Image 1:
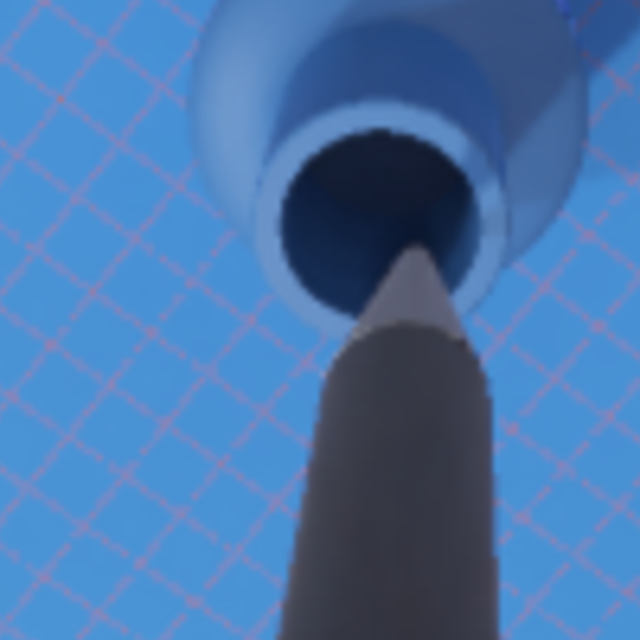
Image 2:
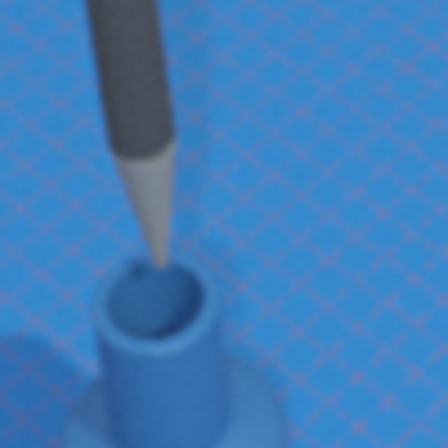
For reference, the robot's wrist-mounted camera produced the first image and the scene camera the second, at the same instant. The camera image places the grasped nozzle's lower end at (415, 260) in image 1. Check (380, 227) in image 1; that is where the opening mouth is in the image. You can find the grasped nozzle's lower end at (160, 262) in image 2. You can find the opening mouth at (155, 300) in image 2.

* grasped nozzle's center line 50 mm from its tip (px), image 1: (398, 512)
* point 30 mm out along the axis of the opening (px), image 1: (371, 351)
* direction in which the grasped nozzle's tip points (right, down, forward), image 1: [-0.03, -0.23, 0.97]
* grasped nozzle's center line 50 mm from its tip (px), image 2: (130, 63)
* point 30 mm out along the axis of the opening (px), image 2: (140, 184)
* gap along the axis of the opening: 6.5 mm
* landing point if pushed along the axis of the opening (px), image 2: (163, 286)
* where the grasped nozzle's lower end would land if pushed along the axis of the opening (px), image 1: (416, 237)
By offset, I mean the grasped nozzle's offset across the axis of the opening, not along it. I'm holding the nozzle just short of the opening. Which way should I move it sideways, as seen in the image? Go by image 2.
Left.
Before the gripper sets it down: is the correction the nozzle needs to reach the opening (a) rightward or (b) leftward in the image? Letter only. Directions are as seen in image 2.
b
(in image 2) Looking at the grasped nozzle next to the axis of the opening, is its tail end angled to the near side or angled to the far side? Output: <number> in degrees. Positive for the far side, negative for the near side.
-1
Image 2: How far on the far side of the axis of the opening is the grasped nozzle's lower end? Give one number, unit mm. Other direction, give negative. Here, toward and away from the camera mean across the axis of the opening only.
+2.6
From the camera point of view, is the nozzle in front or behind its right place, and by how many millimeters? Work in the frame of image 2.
Behind, 2.6 mm
